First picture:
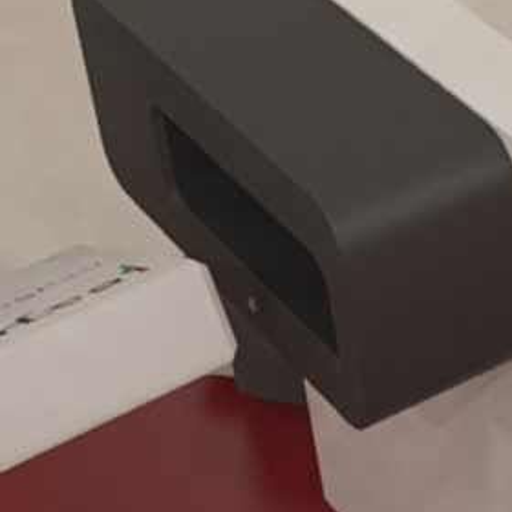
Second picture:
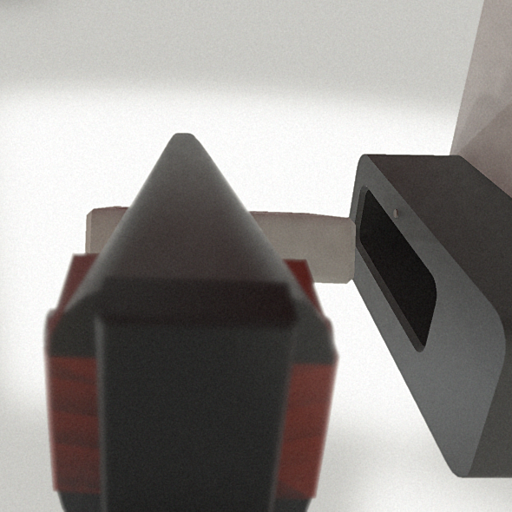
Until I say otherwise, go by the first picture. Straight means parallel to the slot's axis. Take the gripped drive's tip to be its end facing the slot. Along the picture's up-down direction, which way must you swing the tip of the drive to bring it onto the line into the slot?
Downward

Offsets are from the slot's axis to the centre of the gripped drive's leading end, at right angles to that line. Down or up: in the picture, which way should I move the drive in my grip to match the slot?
up

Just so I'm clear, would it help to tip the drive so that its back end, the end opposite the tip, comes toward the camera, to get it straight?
No

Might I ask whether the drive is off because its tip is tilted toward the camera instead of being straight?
No

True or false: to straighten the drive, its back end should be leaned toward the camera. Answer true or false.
false
